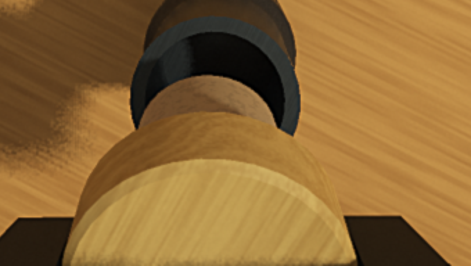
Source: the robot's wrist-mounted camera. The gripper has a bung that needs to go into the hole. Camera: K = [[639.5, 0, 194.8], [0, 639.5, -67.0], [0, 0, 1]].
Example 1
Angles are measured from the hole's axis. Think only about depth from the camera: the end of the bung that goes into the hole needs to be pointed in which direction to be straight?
Away from the camera
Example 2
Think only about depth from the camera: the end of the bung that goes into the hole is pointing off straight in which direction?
Toward the camera
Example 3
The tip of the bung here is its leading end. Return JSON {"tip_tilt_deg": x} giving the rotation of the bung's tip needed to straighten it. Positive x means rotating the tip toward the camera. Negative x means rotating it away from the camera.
{"tip_tilt_deg": -13}
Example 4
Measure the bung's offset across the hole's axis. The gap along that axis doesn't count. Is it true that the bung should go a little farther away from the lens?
No
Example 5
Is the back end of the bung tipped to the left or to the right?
right
